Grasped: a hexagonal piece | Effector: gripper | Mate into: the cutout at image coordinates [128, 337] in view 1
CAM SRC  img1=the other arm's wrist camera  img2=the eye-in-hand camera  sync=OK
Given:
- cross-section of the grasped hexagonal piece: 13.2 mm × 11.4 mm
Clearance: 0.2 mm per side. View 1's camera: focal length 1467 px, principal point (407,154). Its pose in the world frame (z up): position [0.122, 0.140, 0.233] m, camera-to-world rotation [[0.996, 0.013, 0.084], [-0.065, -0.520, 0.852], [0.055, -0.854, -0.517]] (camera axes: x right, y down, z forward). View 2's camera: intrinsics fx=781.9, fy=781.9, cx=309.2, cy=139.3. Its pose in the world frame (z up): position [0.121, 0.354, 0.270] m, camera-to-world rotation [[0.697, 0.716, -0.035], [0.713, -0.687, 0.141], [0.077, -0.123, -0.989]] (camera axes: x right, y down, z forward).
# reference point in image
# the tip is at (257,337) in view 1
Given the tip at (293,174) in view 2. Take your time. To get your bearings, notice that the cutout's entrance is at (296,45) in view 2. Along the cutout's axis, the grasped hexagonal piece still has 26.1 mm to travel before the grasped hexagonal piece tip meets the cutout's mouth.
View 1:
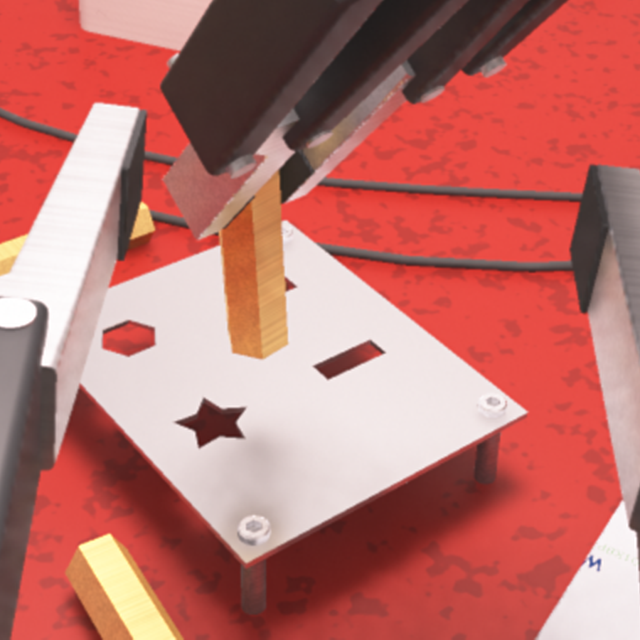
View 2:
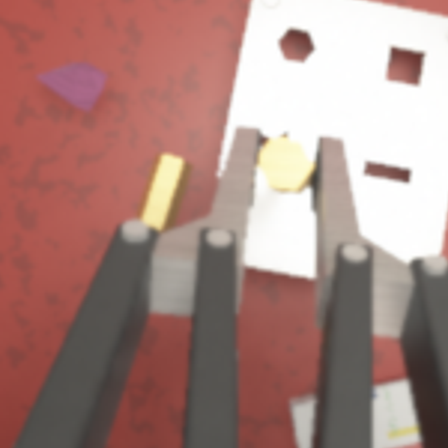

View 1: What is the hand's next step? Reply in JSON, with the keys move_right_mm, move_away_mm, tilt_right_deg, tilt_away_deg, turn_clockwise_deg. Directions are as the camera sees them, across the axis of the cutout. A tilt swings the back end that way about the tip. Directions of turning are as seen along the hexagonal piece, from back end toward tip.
{"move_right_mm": -27.4, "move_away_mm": 35.2, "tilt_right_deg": 3, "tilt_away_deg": 5, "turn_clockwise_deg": 4}

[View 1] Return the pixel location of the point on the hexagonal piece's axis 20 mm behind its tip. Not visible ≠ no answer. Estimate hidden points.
(252,262)

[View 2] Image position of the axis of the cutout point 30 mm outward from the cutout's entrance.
(302,20)

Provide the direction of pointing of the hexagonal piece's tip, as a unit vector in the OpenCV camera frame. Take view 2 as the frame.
[0.02, 0.10, 0.99]

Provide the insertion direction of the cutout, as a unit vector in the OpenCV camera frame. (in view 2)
[-0.08, 0.12, 0.99]

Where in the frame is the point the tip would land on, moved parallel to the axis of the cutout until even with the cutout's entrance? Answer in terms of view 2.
(288,181)

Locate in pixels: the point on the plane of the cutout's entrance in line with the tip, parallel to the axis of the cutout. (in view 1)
(257,434)

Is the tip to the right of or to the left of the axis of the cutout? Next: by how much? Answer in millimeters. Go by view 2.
2.5 mm left

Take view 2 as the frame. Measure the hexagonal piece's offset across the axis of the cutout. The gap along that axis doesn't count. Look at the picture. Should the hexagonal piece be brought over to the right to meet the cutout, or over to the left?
right
